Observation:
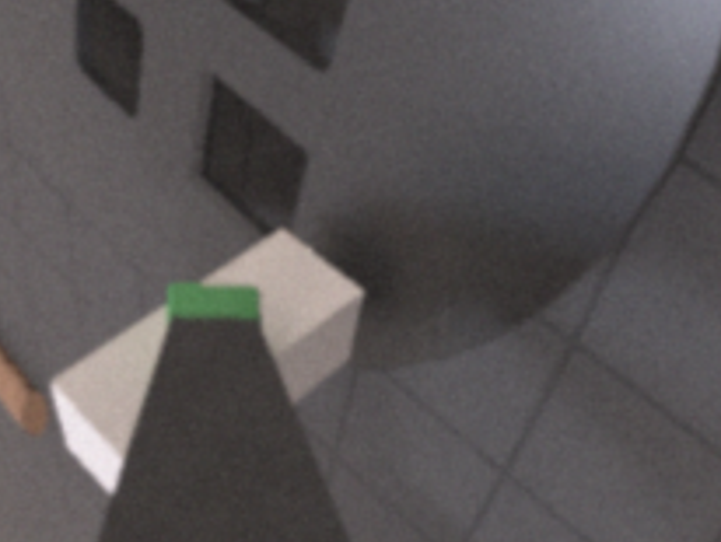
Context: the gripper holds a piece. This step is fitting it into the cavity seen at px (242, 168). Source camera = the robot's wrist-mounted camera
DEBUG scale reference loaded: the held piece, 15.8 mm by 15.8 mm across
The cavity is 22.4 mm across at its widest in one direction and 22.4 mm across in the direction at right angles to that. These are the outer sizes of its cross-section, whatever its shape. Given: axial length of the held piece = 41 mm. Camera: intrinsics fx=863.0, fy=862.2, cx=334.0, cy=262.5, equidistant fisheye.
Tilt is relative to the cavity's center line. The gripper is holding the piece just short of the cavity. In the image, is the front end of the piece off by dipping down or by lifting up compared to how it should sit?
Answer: up
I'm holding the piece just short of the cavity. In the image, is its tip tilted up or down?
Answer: Up
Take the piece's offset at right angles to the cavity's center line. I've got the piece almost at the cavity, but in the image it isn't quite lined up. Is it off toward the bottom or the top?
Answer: bottom
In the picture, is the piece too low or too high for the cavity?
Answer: It's too low in the picture.
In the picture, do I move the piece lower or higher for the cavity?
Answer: Move it higher in the picture.
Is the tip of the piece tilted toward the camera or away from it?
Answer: toward
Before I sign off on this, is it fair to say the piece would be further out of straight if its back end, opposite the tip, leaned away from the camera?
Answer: Yes
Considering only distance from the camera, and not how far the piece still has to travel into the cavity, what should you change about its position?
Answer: Move it farther from the camera
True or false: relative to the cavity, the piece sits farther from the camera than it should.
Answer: False
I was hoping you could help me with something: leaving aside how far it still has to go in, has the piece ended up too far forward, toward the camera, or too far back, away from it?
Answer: forward
